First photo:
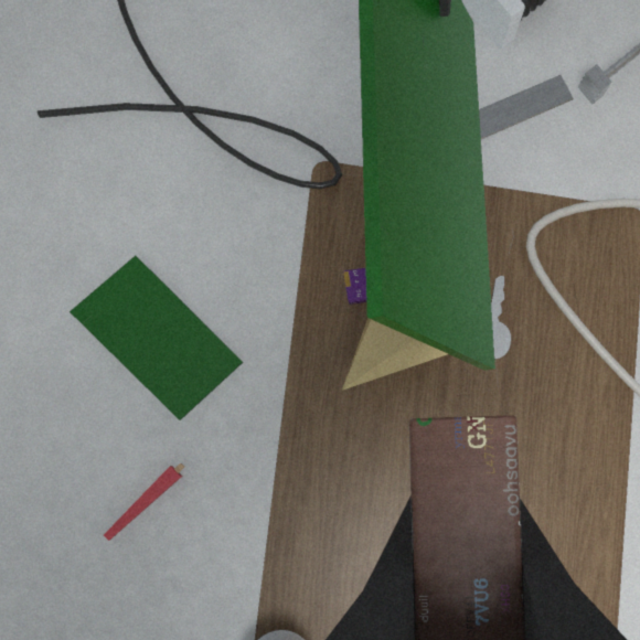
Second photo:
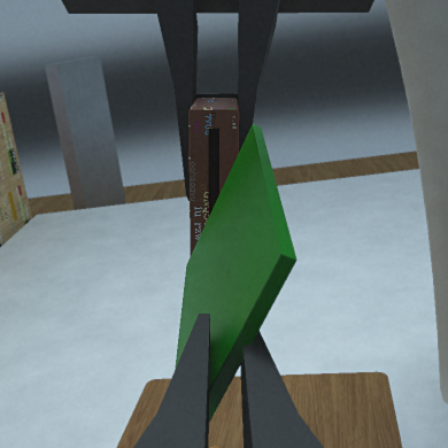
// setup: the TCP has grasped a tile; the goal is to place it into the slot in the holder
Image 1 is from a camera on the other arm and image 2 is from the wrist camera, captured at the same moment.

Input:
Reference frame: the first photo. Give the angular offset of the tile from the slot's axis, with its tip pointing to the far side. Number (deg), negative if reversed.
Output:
-5.3

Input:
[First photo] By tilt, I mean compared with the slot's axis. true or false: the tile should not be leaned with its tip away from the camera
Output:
false

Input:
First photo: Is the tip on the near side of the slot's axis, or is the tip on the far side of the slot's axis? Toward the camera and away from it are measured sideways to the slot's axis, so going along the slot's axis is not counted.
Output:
near side

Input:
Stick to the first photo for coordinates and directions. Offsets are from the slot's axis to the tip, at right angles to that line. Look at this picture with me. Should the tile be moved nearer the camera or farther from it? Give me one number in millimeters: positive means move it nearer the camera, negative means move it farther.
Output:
-6 mm

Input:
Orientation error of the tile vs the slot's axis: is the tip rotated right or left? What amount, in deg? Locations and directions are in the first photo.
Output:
right, 1.0 degrees

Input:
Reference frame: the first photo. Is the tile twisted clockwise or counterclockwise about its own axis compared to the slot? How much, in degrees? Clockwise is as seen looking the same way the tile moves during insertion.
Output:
clockwise, 23.7 degrees

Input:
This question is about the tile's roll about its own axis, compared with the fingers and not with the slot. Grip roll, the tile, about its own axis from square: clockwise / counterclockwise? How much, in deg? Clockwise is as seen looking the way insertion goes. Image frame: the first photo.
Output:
clockwise, 23.7 degrees
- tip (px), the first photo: [443, 348]
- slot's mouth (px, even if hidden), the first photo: [460, 421]
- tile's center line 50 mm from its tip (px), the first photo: [433, 130]
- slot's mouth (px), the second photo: [213, 205]
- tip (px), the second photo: [222, 199]
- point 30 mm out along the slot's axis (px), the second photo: [211, 230]
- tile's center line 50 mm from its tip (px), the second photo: [223, 265]
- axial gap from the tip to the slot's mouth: 15 mm
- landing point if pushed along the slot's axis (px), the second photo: [222, 188]
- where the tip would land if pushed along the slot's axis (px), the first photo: [445, 421]

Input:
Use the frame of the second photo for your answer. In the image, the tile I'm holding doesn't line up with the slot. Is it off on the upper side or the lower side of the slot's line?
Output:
upper

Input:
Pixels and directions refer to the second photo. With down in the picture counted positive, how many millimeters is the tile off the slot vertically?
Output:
-6 mm
